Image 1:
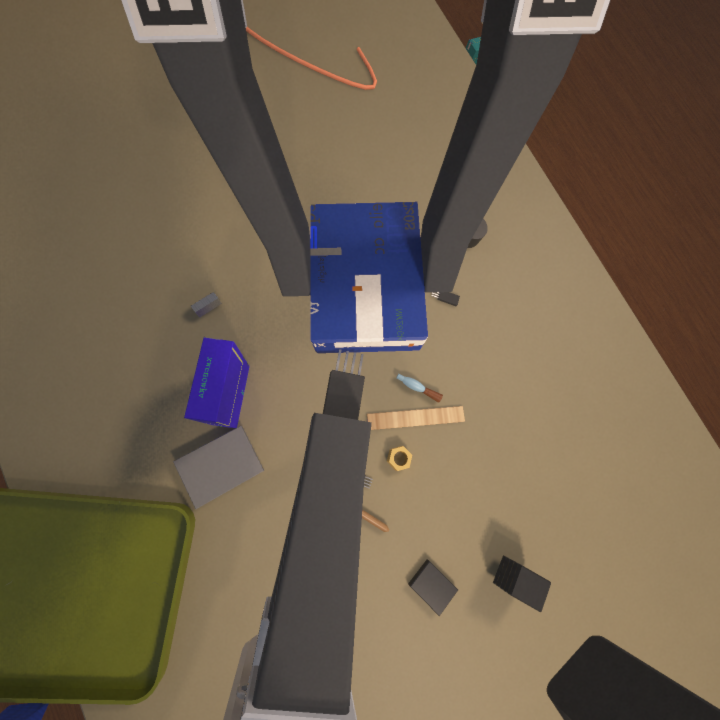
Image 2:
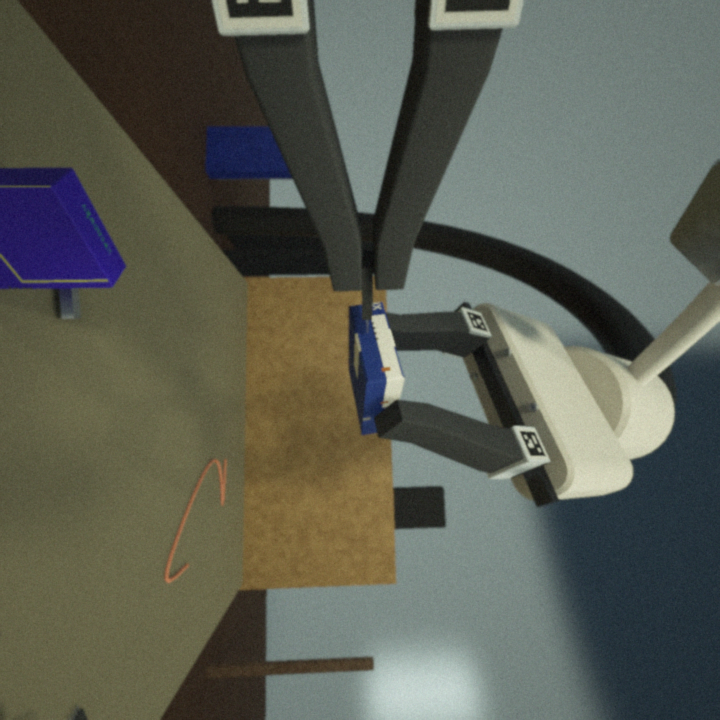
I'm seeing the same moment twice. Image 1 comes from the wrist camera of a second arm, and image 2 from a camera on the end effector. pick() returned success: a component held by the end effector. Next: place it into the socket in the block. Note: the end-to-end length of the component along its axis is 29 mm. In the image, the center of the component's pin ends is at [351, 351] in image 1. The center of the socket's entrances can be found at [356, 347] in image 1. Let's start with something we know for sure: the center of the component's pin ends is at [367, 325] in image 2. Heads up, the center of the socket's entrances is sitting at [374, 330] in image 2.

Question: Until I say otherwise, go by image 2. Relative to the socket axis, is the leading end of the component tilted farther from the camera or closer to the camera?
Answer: Closer

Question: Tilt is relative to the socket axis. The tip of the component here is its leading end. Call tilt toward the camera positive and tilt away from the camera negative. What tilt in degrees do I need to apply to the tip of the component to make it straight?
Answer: -10°

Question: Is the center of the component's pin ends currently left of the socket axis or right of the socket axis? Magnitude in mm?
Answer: Left, 2.7 mm

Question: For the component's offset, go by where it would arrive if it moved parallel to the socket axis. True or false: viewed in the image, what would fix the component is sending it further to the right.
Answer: True

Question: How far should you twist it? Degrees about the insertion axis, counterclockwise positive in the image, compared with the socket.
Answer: +14

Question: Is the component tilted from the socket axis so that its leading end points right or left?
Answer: Right

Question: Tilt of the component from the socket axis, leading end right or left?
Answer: Right

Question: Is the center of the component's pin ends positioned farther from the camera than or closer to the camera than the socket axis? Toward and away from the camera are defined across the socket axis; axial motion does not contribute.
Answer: Farther

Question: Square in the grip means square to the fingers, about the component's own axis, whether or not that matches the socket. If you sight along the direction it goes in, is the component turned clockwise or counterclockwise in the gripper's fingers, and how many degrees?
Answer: Clockwise, 4 degrees

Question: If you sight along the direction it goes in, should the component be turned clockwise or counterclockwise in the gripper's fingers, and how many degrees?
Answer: Counterclockwise, 4 degrees
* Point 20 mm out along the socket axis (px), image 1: [358, 407]
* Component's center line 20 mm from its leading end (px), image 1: [341, 411]
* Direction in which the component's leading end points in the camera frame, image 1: [0.16, -0.96, 0.23]
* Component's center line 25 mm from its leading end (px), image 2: [367, 269]
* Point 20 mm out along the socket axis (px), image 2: [377, 294]
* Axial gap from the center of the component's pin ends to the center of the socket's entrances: 1.0 mm
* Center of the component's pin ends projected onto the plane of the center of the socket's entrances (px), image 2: [367, 327]
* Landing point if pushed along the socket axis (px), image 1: [351, 349]

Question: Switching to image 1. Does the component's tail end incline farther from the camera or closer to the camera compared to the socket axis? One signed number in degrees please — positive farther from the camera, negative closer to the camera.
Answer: 1

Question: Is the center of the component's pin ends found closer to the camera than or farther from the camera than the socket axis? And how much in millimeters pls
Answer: Farther, 2.2 mm

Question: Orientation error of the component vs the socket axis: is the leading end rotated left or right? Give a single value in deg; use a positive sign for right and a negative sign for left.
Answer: 11

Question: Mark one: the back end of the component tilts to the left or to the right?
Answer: left
